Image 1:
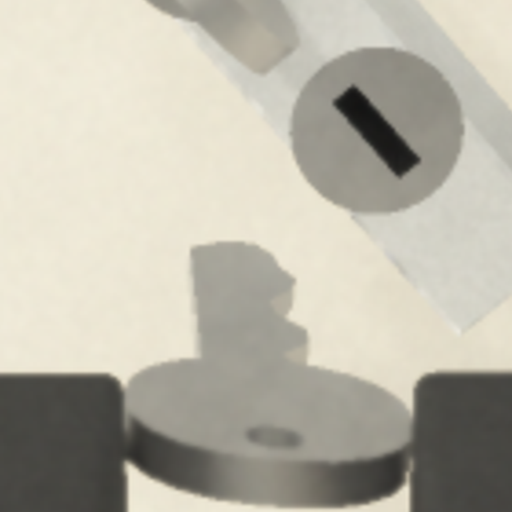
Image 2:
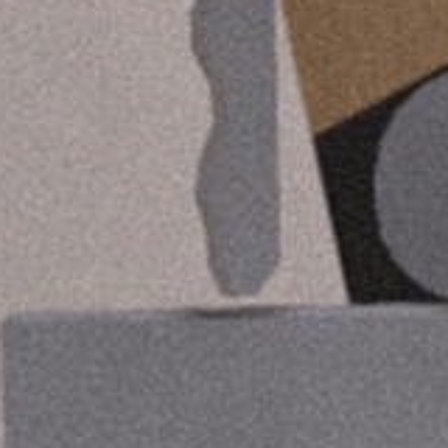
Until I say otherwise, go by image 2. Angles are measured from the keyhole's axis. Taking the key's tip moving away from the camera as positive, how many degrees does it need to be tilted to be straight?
-4°
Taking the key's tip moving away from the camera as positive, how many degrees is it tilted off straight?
4°
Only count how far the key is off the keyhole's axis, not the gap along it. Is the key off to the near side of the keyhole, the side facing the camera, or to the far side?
far
